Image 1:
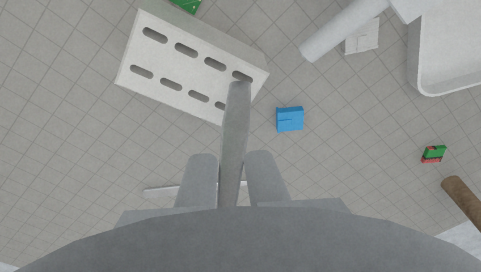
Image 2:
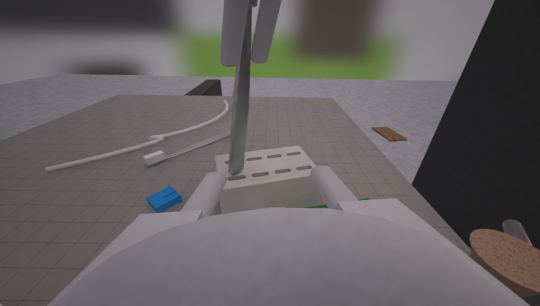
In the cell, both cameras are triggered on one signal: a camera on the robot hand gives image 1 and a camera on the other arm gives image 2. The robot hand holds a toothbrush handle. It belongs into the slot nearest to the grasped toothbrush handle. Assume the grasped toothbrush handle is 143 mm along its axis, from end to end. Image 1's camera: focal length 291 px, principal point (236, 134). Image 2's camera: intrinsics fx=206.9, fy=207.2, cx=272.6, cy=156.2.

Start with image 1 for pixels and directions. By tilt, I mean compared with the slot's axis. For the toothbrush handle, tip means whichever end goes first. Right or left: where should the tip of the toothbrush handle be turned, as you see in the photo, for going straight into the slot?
left
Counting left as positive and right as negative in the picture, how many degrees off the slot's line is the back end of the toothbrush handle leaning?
5.6°
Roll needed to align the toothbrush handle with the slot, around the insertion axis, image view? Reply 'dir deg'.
cw 30.1
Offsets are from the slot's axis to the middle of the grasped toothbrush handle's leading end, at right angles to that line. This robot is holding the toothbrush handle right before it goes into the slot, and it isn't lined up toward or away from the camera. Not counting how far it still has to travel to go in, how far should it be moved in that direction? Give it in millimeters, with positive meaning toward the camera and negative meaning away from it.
+2.4 mm
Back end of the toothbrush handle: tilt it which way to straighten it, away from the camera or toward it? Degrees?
Away from the camera, 4.9°
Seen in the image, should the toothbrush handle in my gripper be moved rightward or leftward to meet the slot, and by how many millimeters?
Rightward, 1.9 mm
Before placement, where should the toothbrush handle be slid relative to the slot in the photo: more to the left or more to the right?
It should be slid more to the right.
